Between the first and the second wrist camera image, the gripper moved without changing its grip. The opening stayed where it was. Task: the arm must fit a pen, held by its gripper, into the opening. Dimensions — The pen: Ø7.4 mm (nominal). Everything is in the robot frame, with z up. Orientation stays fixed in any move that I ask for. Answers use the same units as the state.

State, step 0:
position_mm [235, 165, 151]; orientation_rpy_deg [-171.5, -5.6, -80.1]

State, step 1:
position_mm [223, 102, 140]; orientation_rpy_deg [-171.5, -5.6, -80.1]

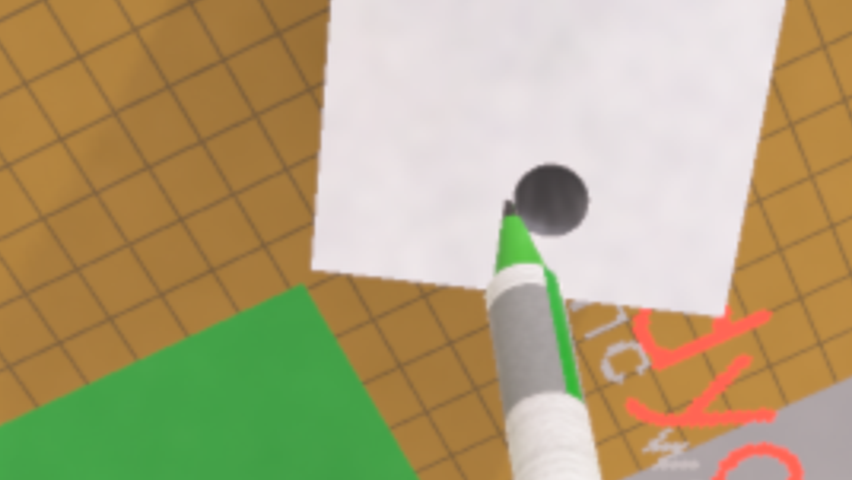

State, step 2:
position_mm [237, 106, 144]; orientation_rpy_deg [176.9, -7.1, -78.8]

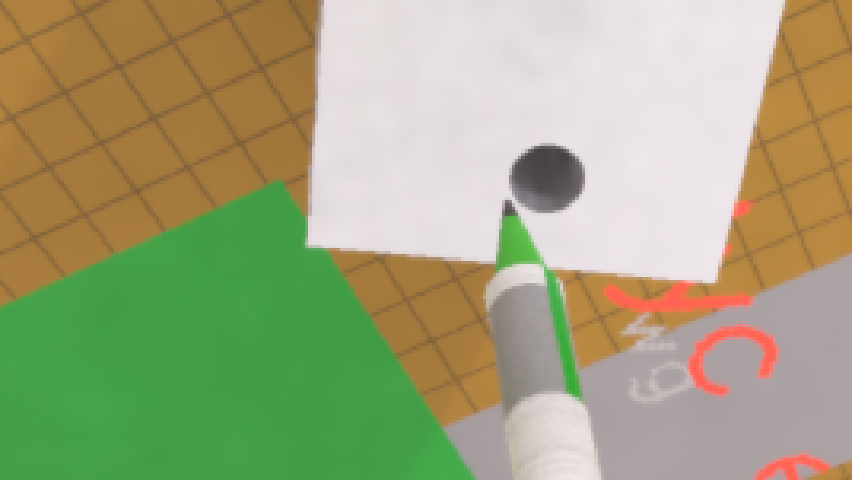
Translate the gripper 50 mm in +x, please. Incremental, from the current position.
[50, 0, 0]
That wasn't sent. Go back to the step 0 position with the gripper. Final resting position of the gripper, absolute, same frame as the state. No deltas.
[235, 165, 151]
